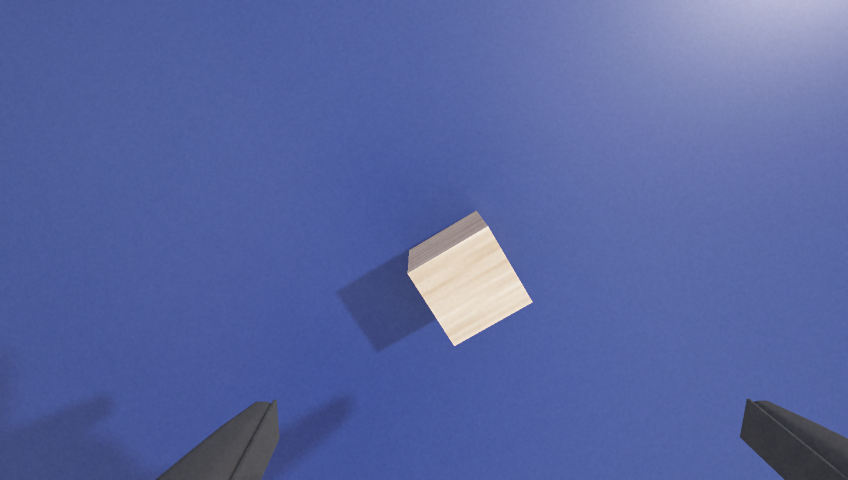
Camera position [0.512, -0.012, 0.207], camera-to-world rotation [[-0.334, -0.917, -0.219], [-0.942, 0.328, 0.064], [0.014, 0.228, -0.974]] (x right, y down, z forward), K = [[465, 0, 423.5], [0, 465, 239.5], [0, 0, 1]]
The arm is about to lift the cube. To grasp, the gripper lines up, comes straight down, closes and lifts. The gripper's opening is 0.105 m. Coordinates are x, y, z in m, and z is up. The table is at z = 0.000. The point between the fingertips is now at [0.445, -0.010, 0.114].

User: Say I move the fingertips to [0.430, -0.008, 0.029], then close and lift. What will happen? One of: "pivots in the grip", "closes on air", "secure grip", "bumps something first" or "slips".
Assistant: slips

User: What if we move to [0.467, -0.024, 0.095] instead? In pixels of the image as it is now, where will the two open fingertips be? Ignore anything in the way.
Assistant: [314, 286] and [728, 287]

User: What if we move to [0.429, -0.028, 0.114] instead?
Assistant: [376, 455] and [828, 454]

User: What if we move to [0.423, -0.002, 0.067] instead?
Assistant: [321, 397] and [634, 397]

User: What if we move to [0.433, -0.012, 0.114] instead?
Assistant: [304, 460] and [757, 459]
